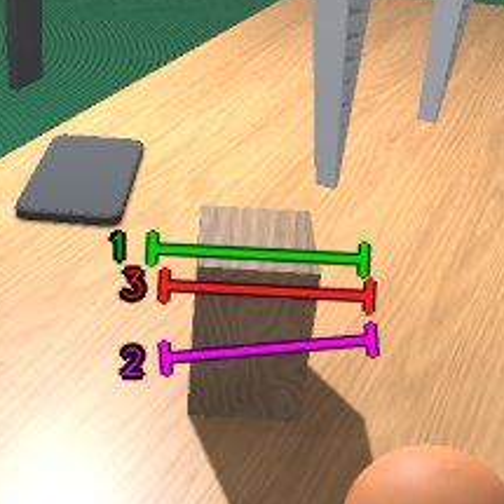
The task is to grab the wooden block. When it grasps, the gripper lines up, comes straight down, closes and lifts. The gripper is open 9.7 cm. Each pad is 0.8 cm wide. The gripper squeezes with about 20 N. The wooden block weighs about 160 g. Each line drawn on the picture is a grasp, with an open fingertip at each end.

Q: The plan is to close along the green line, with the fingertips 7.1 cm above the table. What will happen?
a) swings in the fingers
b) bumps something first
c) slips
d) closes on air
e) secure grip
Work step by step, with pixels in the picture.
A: Open fingertips: (152, 248) and (363, 259)
Way in: clear.
The fingers overlap it by 0.8 cm from their tips.
Width at the pads: 5.2 cm
Once gripped, the pads press on it head-on.
Weight: about 160 g
Center of mass: (249, 311), 0.2 cm horizontally from the middle of where it's gripped
The pads can hold that.
Answer: e
